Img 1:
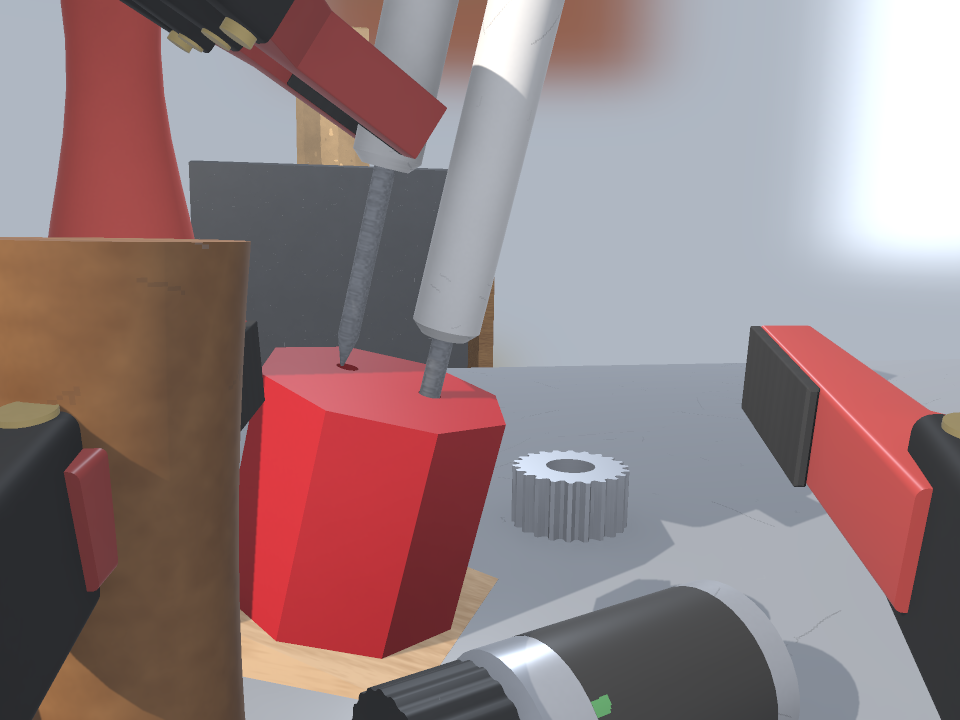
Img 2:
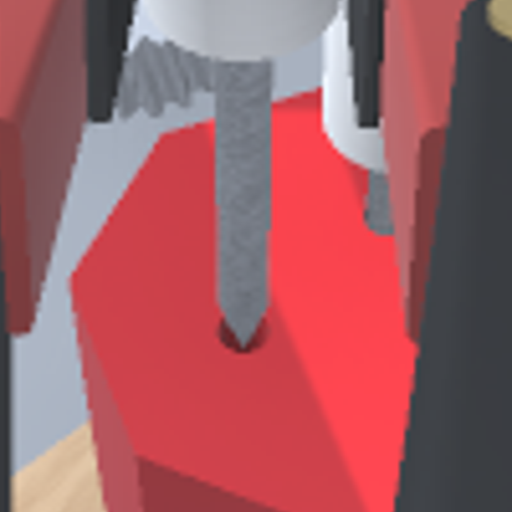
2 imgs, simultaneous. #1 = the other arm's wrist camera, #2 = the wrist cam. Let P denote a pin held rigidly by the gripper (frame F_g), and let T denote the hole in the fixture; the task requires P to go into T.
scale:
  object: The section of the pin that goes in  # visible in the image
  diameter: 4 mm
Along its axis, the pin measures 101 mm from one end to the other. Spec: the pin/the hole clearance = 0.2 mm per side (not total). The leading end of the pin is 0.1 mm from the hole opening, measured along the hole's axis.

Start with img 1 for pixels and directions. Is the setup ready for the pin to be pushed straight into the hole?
No. Shift the pin 1.1 mm to the right. Then slide it straight in.
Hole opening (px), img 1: (347, 366)
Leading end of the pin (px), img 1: (341, 365)
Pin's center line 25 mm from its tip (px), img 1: (369, 238)
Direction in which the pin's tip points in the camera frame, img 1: [-0.24, 0.94, 0.22]
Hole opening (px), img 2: (244, 331)
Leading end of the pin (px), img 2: (243, 341)
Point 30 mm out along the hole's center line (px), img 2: (243, 86)
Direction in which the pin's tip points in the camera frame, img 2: [0.02, 0.76, 0.64]
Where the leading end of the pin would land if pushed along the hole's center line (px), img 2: (243, 342)
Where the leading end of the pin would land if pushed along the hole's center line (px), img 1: (341, 366)
